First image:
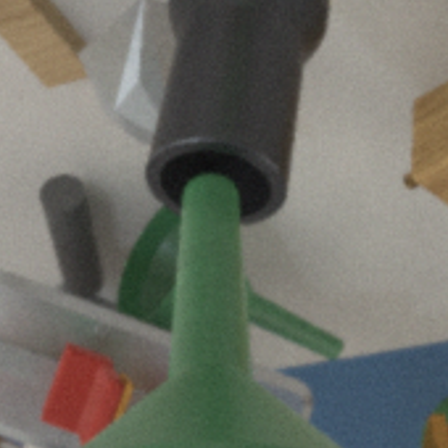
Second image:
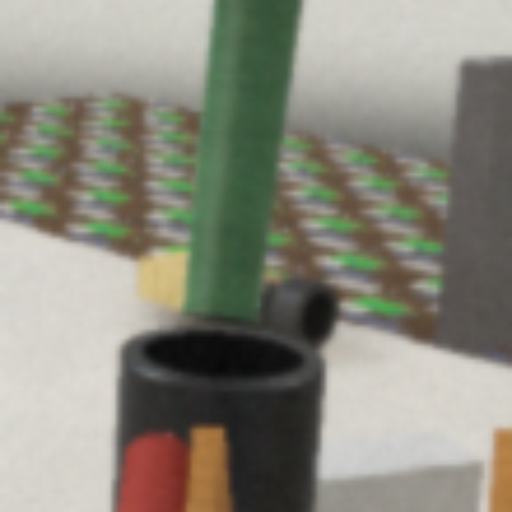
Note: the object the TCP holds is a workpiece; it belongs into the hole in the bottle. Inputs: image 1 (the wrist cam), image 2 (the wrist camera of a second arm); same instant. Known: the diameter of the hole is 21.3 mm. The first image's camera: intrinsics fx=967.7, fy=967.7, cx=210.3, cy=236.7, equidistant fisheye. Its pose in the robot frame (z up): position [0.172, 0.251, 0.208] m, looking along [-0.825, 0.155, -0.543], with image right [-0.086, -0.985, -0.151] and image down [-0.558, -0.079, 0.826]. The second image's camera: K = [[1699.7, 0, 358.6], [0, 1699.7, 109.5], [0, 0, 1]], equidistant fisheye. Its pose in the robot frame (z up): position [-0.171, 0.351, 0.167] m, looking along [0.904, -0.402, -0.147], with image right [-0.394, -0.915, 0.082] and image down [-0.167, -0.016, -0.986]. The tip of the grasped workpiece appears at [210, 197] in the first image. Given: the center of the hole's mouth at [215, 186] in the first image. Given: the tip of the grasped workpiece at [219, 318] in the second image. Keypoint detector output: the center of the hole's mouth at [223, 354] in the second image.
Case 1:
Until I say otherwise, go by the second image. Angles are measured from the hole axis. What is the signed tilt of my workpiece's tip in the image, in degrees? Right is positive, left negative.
-3°
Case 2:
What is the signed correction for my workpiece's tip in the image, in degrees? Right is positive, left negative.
3°
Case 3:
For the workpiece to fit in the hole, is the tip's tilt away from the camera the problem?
No
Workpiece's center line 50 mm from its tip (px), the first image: [210, 398]
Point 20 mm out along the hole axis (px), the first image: [198, 277]
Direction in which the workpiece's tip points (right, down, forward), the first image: [0.00, -0.60, 0.80]
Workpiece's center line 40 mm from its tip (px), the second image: [255, 23]
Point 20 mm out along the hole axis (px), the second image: [233, 204]
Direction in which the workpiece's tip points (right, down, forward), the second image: [-0.11, 0.97, -0.22]
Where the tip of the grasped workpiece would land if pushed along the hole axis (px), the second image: [217, 349]
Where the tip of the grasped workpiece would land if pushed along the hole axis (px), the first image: [214, 178]
